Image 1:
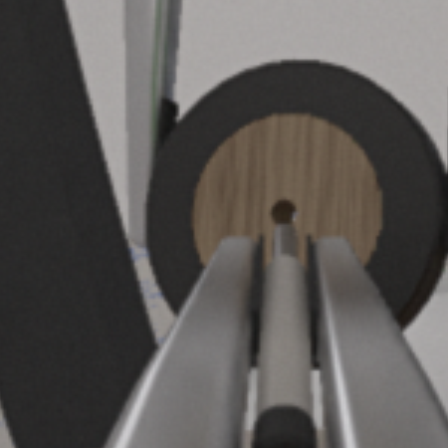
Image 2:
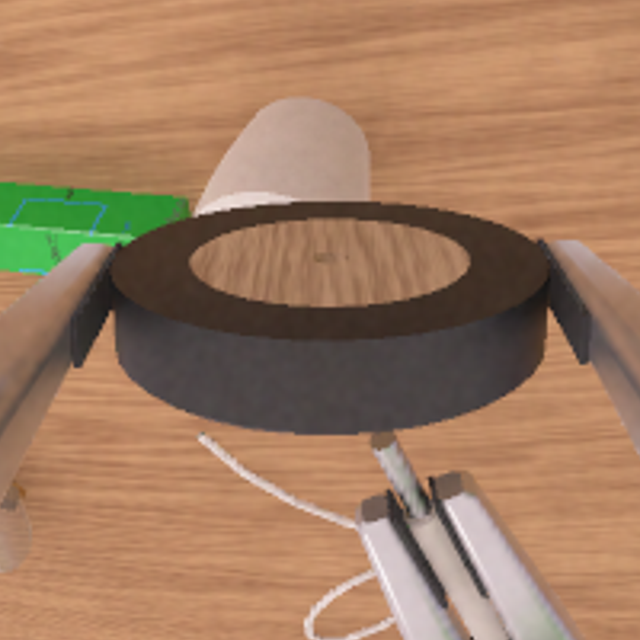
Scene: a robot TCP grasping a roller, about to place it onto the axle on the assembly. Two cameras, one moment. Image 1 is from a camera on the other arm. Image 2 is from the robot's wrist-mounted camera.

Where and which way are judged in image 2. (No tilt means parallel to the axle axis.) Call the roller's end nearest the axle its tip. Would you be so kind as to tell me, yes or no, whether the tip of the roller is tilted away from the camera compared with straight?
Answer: No
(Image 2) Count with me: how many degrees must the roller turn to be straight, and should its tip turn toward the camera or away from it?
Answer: 17.5 degrees, away from the camera.
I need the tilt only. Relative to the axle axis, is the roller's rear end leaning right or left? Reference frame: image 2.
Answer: right
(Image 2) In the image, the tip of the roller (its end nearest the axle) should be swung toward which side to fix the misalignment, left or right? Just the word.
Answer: right
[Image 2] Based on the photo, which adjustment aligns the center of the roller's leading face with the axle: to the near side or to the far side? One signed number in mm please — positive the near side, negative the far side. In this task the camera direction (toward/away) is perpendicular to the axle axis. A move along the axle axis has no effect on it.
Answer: 2.1
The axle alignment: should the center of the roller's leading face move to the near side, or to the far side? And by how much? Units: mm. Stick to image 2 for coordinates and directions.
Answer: near side, 2.1 mm
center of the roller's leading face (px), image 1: (283, 212)
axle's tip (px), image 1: (285, 235)
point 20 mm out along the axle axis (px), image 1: (285, 203)
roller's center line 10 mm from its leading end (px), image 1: (301, 218)
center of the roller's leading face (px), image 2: (330, 340)
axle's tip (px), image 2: (382, 439)
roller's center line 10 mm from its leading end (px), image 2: (330, 272)
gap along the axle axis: 20.8 mm
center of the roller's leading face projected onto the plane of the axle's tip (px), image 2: (378, 429)
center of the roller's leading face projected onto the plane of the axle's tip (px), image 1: (283, 247)
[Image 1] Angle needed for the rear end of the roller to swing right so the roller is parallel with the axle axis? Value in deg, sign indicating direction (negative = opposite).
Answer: -20.5
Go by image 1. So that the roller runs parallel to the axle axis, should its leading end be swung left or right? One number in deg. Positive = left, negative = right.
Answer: -20.5
